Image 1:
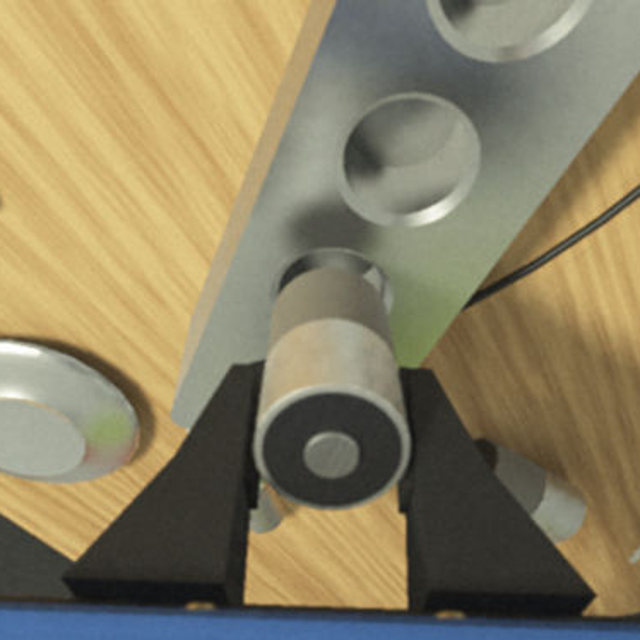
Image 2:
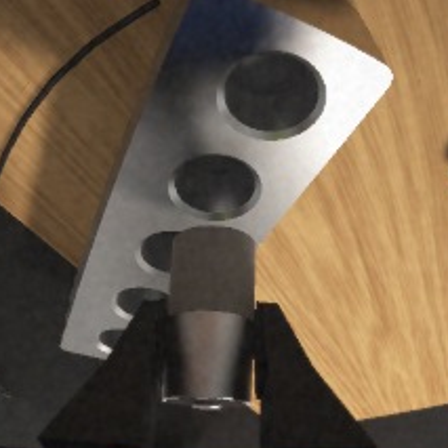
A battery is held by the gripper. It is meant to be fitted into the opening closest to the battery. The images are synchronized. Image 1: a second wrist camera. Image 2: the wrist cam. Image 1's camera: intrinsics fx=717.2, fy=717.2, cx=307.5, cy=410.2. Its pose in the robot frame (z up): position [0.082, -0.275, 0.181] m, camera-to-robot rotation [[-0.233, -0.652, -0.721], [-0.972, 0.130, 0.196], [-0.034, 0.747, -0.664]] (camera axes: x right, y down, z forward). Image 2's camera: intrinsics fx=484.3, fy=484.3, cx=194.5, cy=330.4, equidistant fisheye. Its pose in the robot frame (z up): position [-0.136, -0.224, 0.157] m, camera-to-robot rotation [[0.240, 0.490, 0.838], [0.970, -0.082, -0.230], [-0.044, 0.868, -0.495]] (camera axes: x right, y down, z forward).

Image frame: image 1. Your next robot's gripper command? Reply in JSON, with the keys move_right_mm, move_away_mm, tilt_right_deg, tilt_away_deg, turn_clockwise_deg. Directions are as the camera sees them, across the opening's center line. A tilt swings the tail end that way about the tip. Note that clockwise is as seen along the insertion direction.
{"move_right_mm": 0.2, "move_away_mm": 7.3, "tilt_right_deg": -1, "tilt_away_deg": 16, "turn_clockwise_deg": 0}
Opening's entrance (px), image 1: (331, 299)
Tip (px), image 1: (329, 321)
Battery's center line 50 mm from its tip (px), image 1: (332, 452)
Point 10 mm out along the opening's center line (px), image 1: (330, 326)
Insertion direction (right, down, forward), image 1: [0.03, -0.75, 0.66]
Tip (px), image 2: (214, 243)
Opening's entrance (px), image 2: (214, 189)
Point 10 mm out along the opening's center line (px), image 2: (214, 211)
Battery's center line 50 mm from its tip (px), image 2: (206, 403)
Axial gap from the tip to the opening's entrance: 16.8 mm
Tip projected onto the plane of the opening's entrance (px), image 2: (215, 205)
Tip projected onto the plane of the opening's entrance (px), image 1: (330, 275)
